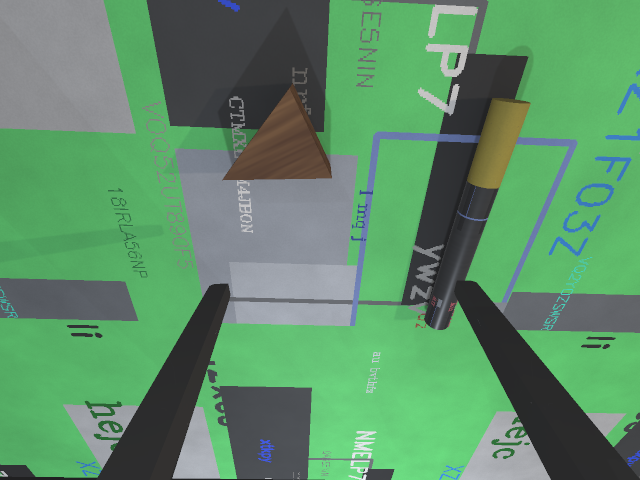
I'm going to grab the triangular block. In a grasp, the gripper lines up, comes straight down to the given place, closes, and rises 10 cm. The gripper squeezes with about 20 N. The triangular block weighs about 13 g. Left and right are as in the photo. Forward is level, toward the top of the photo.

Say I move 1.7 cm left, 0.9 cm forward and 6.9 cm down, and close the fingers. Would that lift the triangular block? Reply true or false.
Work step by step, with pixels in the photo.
Open fingertips: [224, 189] and [377, 187]
Their height above the table: 1.1 cm
Way in: clear.
Between the pads: nothing. They close 0.6 cm to the side of it.
Answer: false

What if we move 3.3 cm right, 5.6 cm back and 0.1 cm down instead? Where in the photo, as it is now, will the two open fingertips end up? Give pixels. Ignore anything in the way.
[322, 386] and [501, 383]

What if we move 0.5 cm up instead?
[225, 299] and [461, 295]

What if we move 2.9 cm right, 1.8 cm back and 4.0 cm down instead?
[313, 264] and [476, 262]
